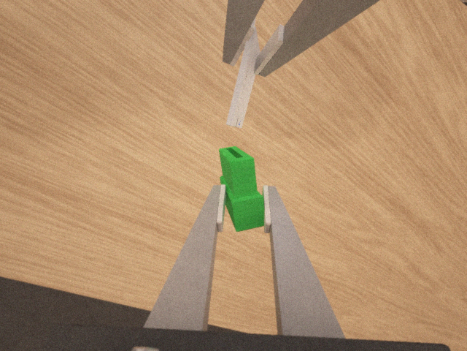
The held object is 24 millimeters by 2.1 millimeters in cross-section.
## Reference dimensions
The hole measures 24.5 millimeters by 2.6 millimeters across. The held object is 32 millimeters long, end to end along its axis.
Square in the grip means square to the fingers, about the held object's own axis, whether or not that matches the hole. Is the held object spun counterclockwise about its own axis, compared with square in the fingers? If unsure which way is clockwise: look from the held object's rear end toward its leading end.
No
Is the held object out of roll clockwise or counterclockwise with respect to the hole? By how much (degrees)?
Clockwise, 22 degrees
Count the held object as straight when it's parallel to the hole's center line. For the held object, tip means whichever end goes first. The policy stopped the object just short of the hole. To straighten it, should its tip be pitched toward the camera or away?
Its tip should be pitched away from the camera.
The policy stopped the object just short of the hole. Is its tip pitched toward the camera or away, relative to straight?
Its tip is pitched toward the camera.
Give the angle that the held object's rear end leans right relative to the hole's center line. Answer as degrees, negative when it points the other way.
22
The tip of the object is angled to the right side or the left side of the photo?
It is angled to the left side.
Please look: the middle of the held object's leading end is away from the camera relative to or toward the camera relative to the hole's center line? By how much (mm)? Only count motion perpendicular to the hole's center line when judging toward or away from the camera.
Hard to tell from this view: somewhere between 5 mm toward and 5 mm away. A closer look or another angle would help.
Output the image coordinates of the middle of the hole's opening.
[233, 152]
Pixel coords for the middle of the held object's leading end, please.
[234, 126]
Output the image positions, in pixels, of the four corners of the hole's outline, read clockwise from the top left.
[225, 148], [231, 147], [243, 157], [236, 158]
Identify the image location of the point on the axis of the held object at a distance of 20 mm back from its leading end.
[247, 75]
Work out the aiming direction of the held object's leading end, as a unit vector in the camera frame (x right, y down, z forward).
[-0.25, 0.94, 0.22]
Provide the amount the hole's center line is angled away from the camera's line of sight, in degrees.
79 degrees
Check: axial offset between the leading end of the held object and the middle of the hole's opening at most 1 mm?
No
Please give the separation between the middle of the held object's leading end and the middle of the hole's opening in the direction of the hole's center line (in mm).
10 mm
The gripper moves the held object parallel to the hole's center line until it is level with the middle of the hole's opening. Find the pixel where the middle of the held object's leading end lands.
[237, 150]
